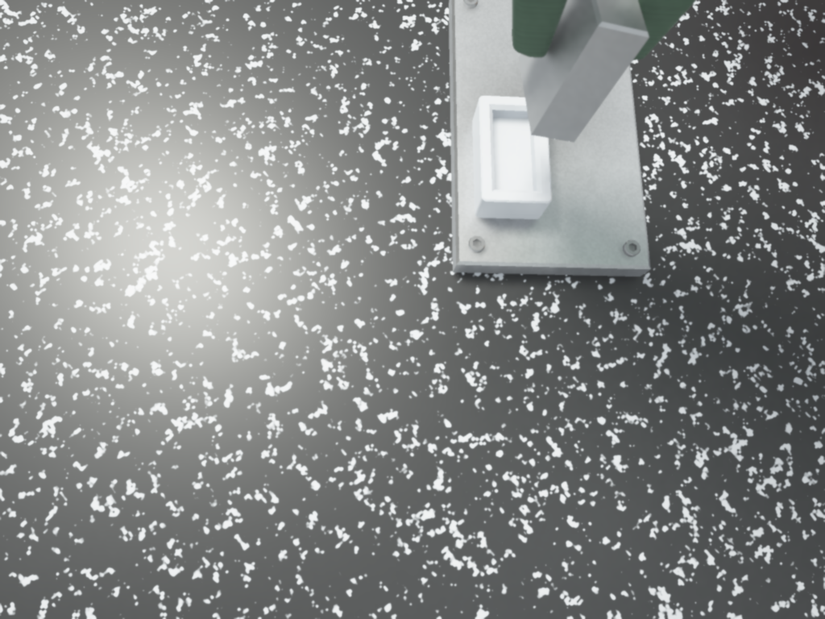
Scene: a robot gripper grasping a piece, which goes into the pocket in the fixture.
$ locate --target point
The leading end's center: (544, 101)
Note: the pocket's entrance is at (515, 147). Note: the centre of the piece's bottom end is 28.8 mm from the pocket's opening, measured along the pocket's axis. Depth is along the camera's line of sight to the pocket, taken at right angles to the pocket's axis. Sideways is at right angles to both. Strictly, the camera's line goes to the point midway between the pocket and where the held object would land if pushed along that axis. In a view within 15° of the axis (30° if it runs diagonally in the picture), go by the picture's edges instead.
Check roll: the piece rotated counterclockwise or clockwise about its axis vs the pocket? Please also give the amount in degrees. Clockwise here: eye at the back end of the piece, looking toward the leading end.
0°
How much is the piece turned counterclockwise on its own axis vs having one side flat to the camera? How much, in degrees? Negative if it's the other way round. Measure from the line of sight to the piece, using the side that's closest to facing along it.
+30
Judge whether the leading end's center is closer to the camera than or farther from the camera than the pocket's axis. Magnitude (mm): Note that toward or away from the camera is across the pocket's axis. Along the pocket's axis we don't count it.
closer, 4.7 mm
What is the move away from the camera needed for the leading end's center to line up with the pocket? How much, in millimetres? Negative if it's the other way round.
+4.7
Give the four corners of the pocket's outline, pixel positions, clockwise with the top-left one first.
(493, 107), (533, 109), (538, 189), (495, 187)
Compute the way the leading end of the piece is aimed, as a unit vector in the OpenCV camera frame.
[-0.25, 0.44, 0.86]
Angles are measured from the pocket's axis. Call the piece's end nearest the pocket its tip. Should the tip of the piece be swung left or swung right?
It should be swung right.
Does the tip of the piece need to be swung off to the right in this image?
Yes.
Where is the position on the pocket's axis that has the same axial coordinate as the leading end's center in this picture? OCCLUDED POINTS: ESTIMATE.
(546, 81)
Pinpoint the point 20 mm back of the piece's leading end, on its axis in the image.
(591, 22)
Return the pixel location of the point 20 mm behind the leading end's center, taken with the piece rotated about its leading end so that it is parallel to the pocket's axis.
(574, 38)
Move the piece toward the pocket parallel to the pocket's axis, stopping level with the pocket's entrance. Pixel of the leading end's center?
(513, 164)
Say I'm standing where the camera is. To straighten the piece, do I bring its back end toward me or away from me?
Toward
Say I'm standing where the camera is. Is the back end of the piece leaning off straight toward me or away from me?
Away
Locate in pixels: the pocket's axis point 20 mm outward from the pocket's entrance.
(535, 104)
